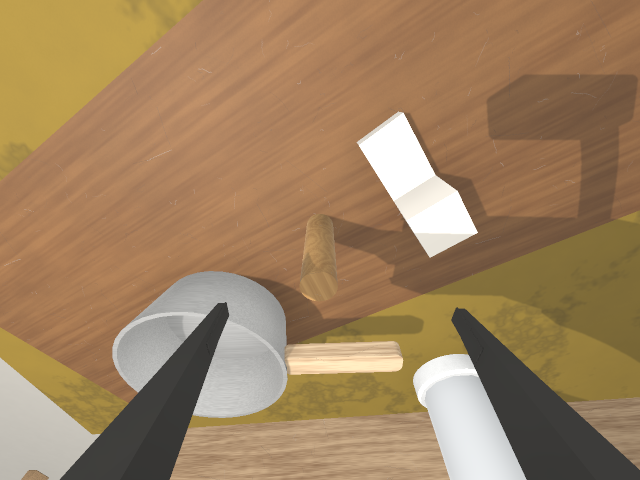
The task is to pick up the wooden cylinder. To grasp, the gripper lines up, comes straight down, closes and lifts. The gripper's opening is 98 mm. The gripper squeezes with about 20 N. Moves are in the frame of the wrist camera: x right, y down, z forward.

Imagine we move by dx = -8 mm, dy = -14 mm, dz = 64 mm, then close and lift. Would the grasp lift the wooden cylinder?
Yes
